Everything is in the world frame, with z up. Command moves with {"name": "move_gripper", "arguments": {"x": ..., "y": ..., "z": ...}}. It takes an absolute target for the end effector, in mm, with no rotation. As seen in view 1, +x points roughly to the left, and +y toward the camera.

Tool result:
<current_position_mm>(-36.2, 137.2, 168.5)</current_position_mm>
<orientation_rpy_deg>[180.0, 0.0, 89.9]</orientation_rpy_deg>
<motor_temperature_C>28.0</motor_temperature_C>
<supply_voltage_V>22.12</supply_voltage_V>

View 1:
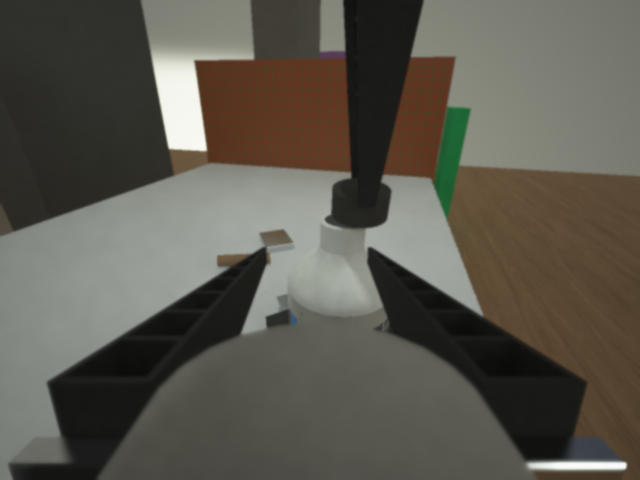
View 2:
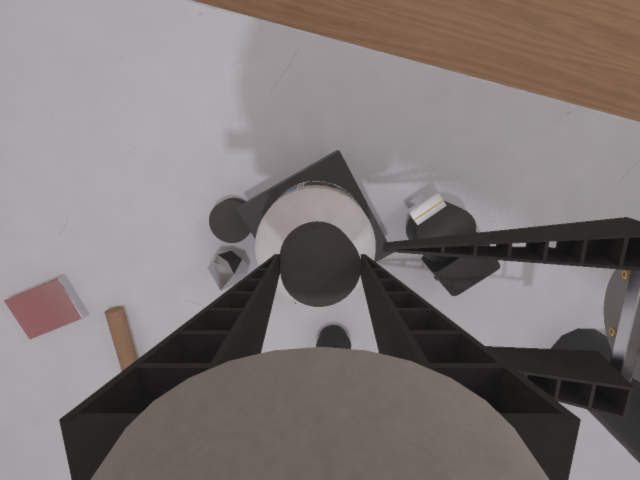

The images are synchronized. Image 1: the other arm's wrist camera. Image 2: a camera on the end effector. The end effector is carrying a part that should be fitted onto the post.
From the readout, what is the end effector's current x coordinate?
-36.2
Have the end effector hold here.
{"name": "move_gripper", "arguments": {"x": -36.2, "y": 137.2, "z": 168.5}}
